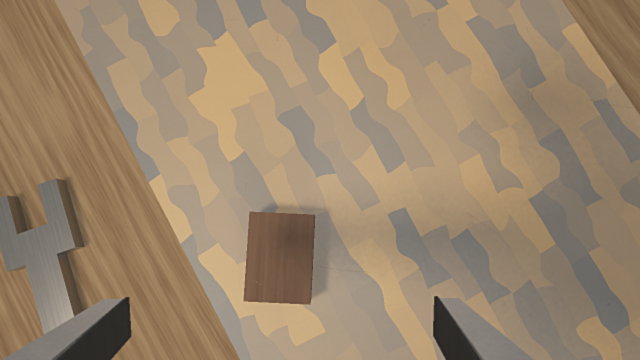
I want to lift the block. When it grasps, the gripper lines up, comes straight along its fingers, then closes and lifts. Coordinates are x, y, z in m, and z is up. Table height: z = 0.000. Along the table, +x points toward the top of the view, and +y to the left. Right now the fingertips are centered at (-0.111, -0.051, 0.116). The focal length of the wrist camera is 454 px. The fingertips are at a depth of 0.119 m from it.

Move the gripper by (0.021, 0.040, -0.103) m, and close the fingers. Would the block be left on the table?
Yes.

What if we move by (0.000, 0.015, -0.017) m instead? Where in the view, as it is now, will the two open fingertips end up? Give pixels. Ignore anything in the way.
(106, 307) and (370, 306)

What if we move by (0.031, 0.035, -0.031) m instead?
(68, 208) and (302, 207)

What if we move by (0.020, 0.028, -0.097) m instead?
(158, 241) and (323, 240)

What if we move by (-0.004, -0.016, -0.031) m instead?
(216, 314) and (458, 313)

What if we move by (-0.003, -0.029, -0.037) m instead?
(260, 308) and (491, 307)

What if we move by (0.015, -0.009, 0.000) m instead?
(168, 260) and (466, 259)
